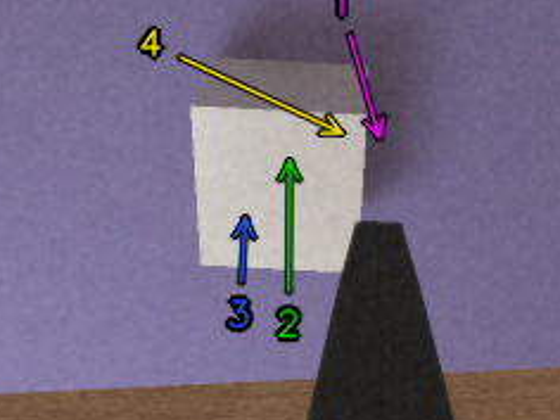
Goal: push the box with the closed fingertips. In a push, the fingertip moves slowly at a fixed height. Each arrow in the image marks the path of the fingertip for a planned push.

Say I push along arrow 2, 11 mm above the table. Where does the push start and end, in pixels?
From (288, 291) to (289, 160)

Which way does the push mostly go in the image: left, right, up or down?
up

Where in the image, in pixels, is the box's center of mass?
(285, 164)

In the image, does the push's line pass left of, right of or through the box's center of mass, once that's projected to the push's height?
Through it

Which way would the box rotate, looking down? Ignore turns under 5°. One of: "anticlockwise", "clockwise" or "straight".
straight
